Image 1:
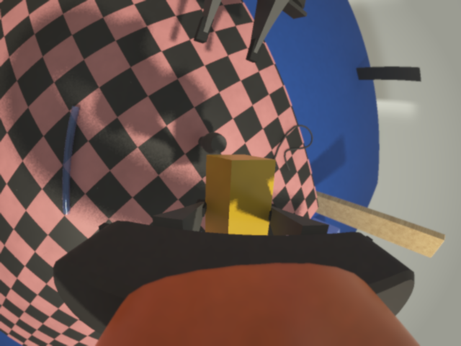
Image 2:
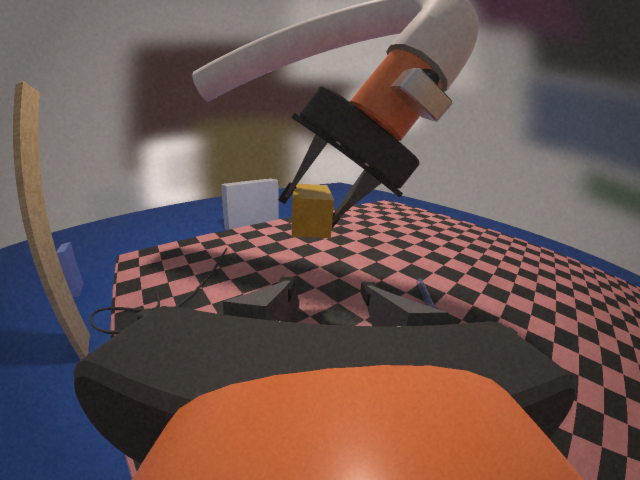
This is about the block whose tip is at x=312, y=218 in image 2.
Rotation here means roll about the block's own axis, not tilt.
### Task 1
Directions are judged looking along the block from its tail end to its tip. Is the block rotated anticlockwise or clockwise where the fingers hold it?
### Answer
clockwise

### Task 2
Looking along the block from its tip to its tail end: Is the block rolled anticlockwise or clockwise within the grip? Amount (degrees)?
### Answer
32° anticlockwise
